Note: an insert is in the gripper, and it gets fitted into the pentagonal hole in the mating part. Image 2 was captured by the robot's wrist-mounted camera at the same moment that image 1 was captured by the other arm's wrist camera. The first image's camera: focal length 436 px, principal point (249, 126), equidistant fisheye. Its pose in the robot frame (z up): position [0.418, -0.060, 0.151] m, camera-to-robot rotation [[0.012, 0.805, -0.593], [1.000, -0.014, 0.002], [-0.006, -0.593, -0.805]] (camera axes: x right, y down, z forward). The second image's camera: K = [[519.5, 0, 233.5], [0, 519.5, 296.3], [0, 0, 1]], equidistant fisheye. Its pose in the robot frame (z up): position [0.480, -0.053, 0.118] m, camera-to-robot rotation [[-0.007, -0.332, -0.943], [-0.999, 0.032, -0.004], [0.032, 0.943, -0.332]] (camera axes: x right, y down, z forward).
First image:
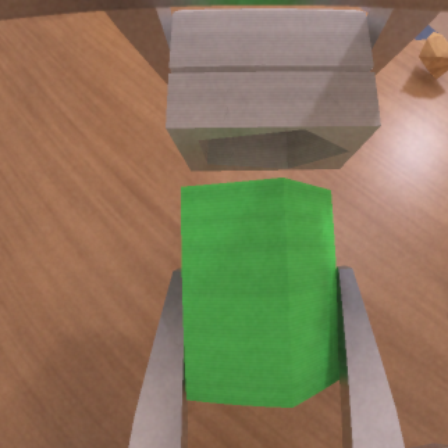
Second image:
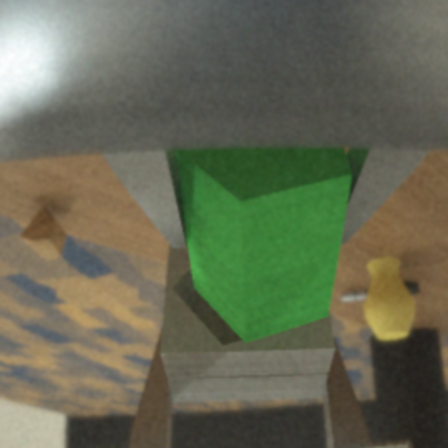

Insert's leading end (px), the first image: (252, 193)
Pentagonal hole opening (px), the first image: (269, 152)
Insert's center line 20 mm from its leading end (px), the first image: (256, 303)
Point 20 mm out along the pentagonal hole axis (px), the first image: (272, 251)
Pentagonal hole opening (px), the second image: (245, 285)
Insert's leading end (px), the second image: (265, 284)
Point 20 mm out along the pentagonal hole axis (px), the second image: (245, 221)
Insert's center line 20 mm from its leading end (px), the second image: (266, 212)
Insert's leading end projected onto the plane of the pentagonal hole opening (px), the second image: (264, 312)
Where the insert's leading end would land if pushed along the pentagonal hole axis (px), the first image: (251, 143)

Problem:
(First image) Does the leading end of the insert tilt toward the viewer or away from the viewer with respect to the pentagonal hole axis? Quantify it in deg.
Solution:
0.5° away

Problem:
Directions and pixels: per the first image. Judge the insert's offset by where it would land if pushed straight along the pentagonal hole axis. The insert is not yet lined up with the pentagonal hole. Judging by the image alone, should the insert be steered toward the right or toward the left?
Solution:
Toward the right

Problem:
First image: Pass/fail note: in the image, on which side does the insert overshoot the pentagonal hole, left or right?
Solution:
Left

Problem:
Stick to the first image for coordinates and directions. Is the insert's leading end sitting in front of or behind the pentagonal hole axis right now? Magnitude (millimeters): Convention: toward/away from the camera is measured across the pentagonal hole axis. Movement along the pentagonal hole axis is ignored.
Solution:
8 mm in front

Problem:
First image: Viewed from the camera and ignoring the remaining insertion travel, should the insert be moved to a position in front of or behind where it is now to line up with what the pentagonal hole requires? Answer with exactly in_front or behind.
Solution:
behind

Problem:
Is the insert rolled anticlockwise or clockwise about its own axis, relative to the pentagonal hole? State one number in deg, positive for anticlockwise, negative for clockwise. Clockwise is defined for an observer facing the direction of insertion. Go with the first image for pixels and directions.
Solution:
0.0

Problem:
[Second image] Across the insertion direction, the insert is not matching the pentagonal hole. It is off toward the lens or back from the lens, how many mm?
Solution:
Toward the lens, 7 mm.

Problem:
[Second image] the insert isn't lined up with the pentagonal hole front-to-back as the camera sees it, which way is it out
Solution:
forward, toward the camera
